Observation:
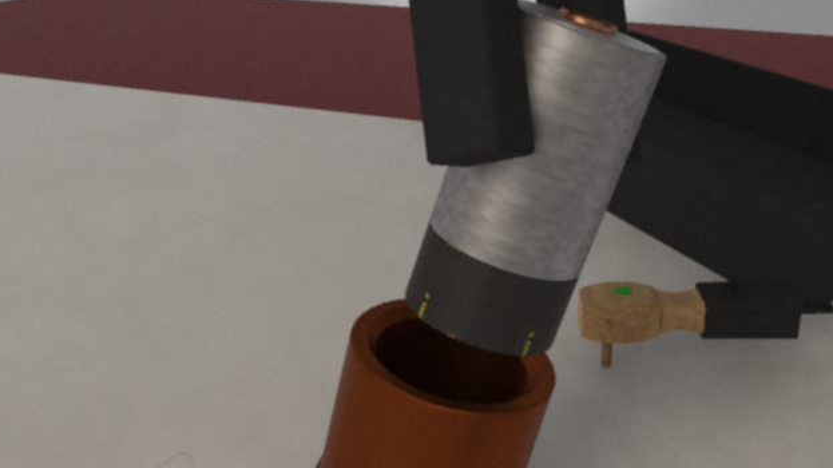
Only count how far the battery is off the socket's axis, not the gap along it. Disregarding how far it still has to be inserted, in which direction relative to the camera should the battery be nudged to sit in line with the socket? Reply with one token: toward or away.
away
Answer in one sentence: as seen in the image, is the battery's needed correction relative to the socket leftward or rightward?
Its needed correction is leftward.
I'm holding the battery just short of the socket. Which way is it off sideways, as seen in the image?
Right.
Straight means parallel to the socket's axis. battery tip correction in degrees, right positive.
4
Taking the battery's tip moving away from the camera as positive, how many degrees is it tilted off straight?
-7°
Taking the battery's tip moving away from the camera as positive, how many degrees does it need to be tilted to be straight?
7°
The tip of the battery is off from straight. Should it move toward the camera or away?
away
